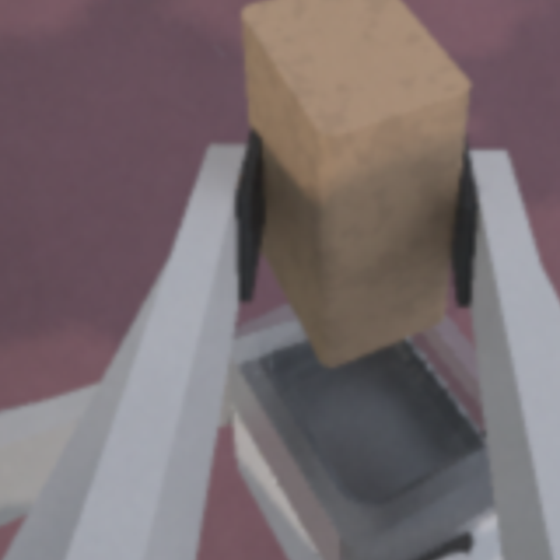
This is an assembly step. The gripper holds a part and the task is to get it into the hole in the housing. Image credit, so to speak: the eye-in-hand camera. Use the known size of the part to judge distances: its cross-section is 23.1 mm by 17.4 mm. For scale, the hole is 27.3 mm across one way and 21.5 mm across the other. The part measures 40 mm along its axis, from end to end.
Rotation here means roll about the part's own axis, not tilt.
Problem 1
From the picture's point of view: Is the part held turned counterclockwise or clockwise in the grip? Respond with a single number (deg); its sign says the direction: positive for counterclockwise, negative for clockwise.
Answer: 27

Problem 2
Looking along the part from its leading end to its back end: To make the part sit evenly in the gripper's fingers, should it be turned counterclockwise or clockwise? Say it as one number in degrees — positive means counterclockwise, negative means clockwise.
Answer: 27

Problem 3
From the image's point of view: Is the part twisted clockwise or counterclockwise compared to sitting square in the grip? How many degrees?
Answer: 27 degrees counterclockwise
